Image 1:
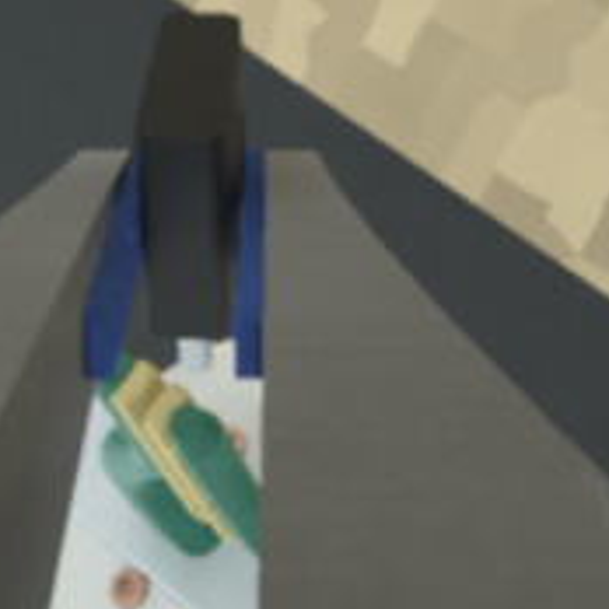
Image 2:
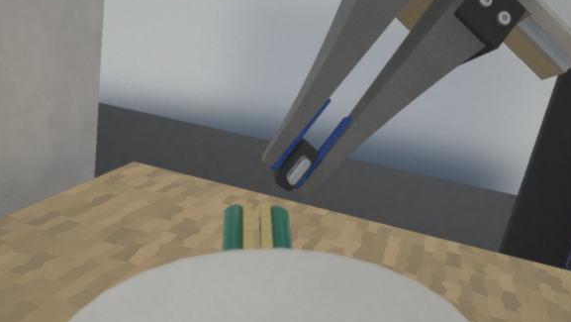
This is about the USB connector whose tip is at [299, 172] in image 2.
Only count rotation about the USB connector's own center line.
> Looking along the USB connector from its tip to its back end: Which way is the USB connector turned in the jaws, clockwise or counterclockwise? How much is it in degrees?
Counterclockwise, 4°
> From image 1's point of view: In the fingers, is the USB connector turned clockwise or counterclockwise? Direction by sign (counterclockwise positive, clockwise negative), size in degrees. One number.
-4
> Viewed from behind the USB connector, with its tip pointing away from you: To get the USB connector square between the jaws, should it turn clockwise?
No
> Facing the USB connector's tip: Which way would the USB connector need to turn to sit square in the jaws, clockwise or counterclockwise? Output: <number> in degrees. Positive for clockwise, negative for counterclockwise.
4
